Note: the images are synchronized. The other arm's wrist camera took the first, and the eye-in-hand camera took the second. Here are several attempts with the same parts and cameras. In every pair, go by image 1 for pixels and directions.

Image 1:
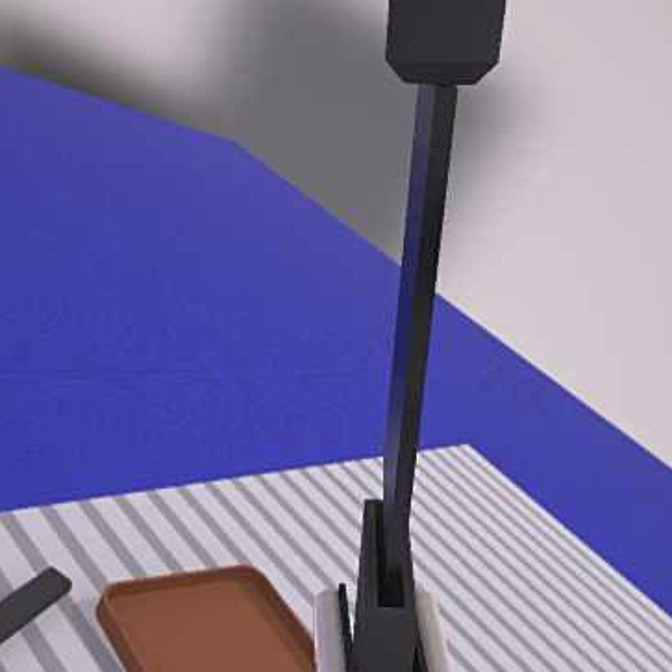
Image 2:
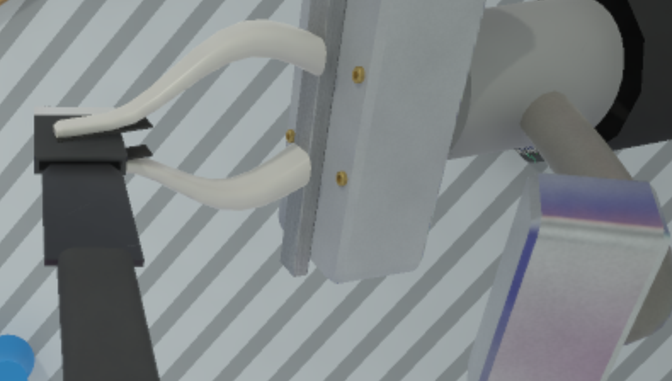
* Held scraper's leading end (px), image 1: (388, 549)
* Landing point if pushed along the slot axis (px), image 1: (388, 550)

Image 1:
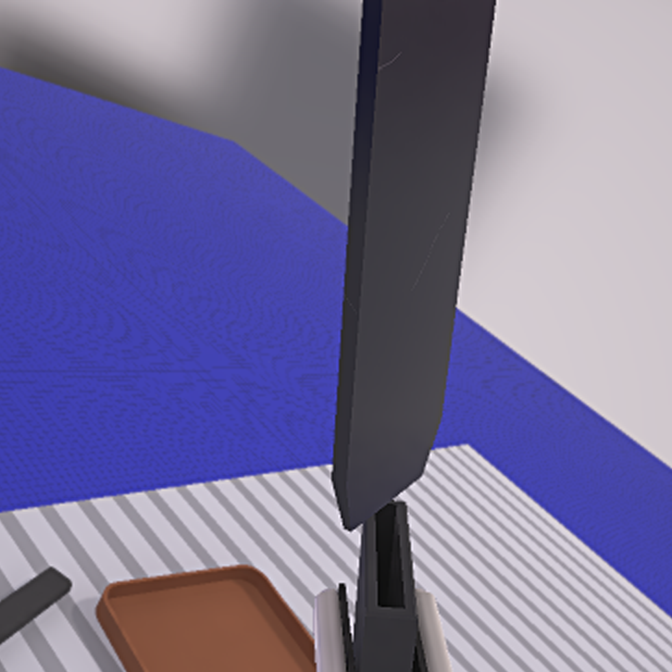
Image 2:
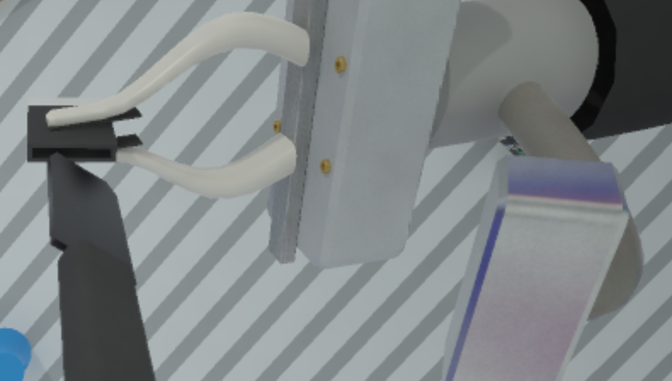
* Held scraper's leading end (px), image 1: (385, 501)
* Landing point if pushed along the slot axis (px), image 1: (379, 559)

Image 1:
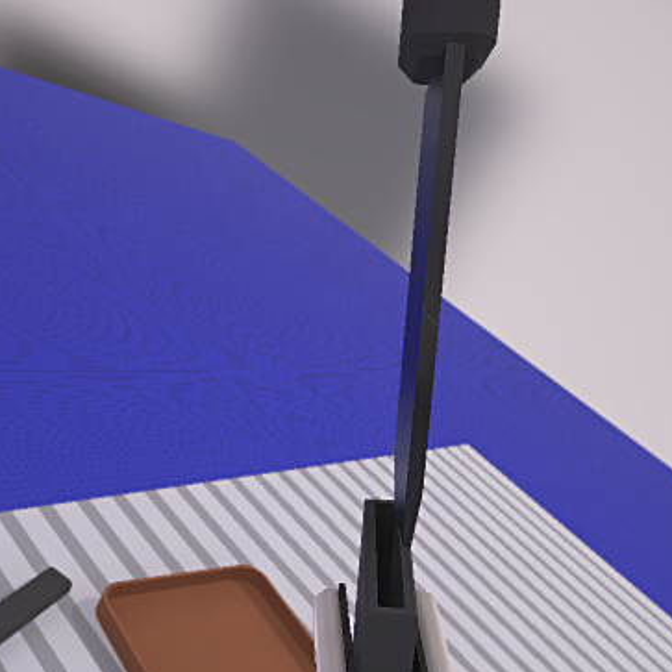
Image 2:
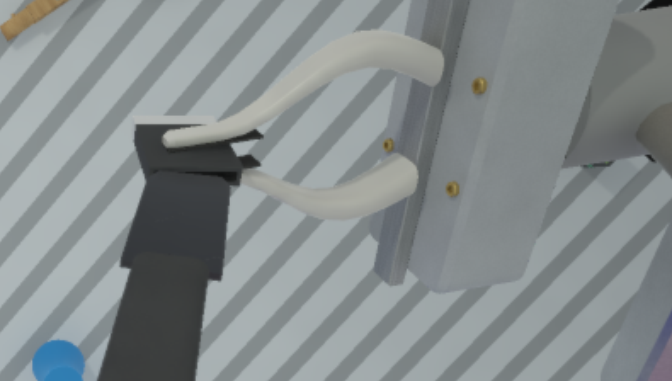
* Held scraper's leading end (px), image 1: (401, 525)
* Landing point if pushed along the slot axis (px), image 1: (400, 542)

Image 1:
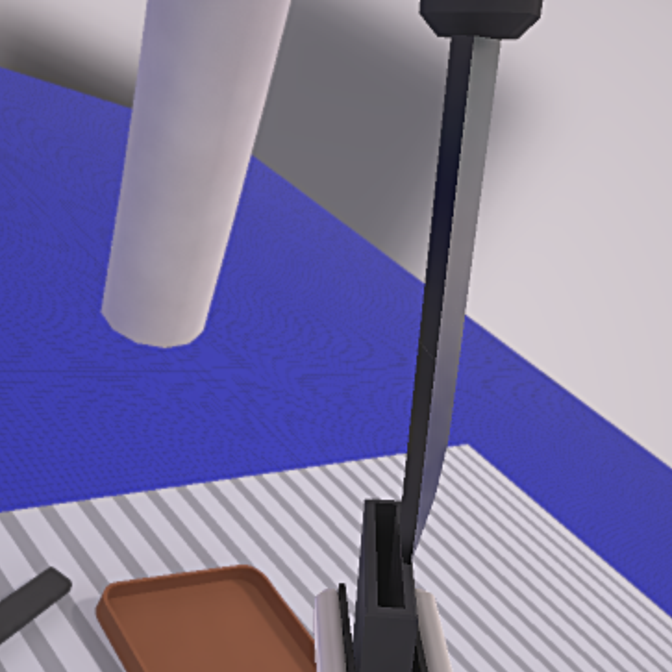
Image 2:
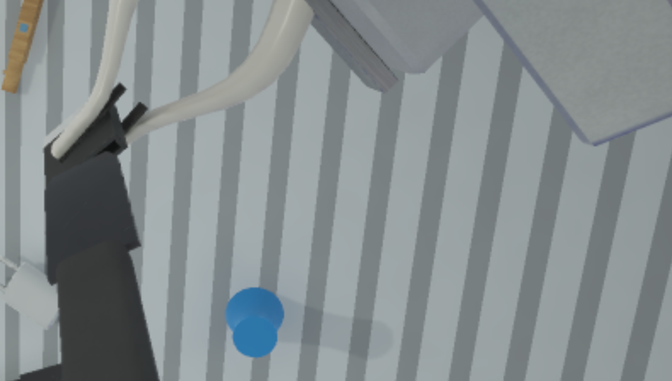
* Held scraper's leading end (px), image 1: (420, 527)
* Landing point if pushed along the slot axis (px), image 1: (417, 554)

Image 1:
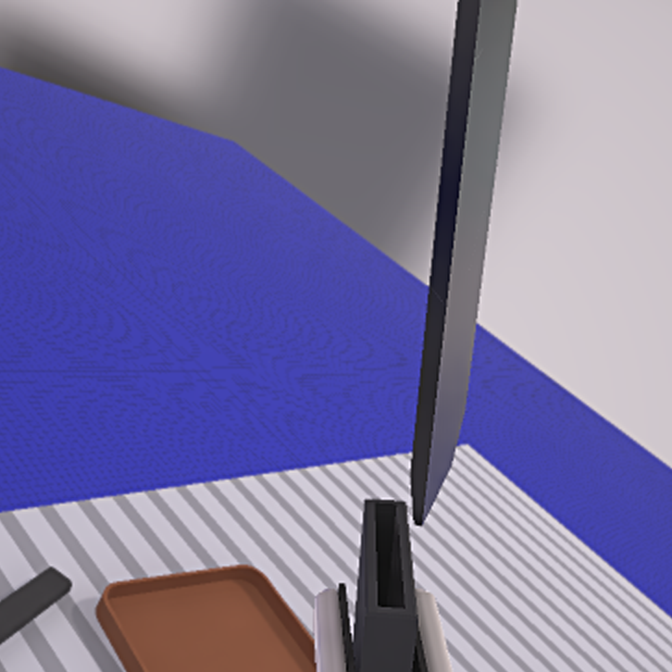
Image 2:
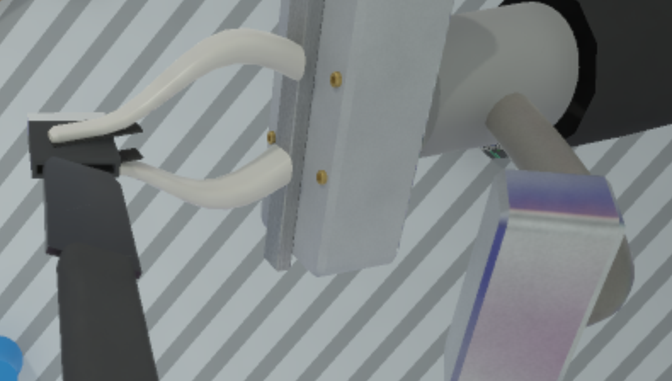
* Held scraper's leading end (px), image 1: (433, 493)
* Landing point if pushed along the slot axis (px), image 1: (426, 553)

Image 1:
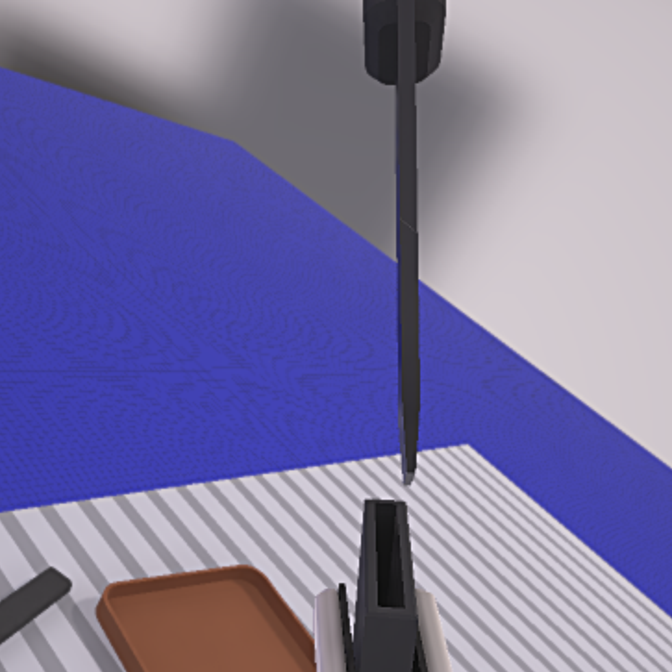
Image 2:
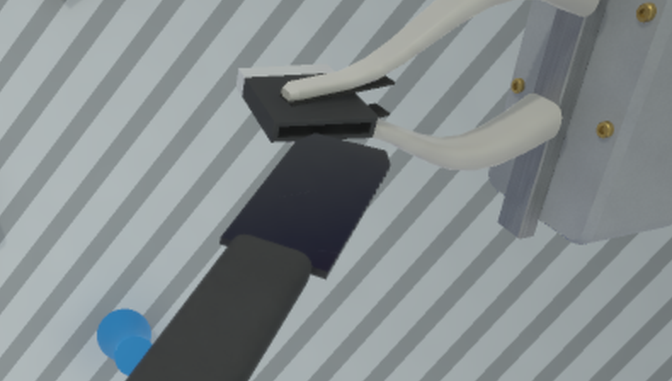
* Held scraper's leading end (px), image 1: (408, 479)
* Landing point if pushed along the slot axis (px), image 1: (400, 561)
